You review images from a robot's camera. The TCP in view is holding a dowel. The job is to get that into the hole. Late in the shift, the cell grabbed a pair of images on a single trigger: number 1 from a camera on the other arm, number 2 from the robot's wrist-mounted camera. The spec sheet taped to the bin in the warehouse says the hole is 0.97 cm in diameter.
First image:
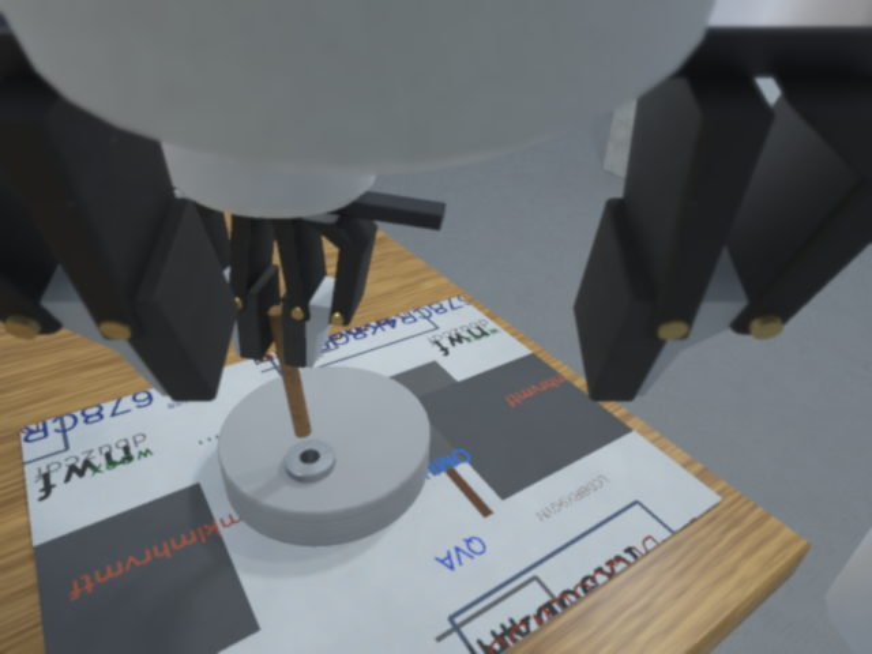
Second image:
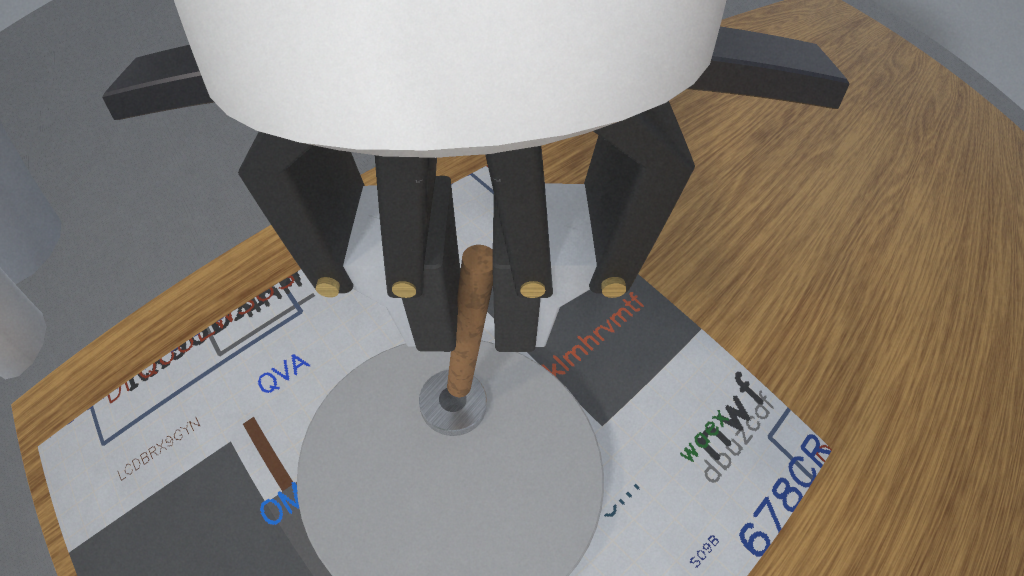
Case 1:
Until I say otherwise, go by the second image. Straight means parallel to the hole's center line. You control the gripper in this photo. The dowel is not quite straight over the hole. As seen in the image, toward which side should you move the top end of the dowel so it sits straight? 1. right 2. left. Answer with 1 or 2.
2
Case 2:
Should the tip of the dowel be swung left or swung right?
It should be swung right.
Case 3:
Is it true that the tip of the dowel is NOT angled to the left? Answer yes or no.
no
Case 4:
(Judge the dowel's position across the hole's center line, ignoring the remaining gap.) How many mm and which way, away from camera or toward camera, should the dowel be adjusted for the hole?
1.6 mm away from the camera.
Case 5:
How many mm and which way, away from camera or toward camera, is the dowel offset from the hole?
1.6 mm toward the camera.
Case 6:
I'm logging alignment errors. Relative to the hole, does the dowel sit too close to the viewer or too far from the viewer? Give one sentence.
It sits too close to the viewer.
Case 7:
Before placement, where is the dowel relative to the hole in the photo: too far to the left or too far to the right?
It's too far to the right.
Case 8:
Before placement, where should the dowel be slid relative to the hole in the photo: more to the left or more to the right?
It should be slid more to the left.
